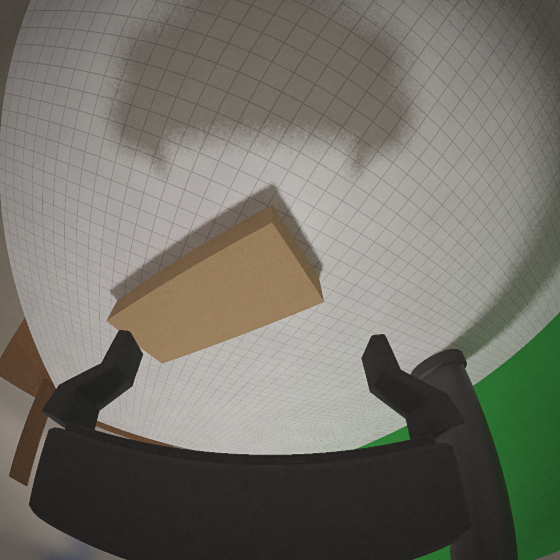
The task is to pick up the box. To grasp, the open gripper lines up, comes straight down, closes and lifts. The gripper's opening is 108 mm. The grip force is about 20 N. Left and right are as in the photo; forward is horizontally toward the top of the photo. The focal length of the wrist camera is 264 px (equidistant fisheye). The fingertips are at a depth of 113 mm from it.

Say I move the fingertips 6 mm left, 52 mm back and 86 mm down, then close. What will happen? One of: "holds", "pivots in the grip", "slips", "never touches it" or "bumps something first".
bumps something first

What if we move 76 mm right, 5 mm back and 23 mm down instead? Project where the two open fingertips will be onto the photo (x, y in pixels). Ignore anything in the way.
(293, 317) and (462, 311)

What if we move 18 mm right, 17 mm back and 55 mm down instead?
(199, 292) and (364, 293)

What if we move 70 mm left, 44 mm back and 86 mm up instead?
(44, 489) and (219, 544)

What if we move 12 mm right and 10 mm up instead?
(154, 362) and (395, 362)

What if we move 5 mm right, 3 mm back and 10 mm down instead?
(153, 331) and (368, 333)

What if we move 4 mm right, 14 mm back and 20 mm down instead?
(164, 331) and (358, 333)

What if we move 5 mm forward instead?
(133, 337) and (368, 341)

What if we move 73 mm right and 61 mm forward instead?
(295, 219) and (533, 242)
